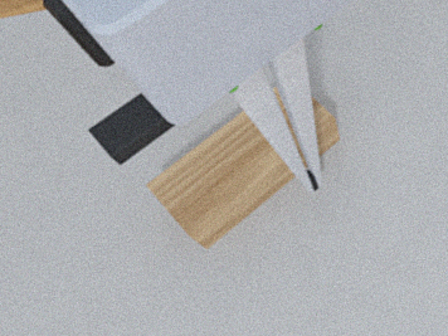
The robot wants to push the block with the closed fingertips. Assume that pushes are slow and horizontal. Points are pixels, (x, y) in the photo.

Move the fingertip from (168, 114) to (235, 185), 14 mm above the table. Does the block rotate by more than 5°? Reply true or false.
true
